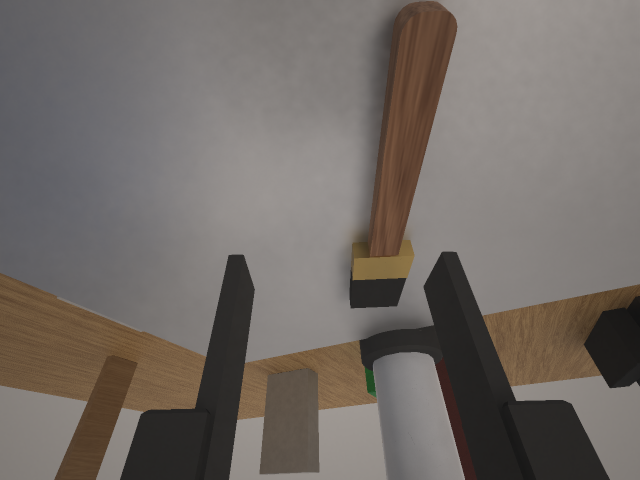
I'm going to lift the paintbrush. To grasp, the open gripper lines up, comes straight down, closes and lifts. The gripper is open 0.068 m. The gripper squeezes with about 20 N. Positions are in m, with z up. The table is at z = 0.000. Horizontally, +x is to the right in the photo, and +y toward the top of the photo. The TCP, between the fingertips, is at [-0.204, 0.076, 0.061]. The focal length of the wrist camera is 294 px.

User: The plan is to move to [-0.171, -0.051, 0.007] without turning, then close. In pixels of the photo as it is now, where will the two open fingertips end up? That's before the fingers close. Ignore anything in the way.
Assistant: [328, 301] and [409, 299]

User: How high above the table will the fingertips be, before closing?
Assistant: 0.007 m

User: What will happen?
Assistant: It's held firmly, and lifts cleanly.

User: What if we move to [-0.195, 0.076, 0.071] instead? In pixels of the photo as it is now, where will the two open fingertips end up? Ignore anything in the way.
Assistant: [273, 293] and [464, 290]

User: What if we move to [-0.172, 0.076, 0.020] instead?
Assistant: [330, 195] and [475, 194]

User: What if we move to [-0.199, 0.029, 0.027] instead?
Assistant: [282, 267] and [401, 265]

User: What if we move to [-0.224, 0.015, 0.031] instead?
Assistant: [241, 287] and [355, 285]
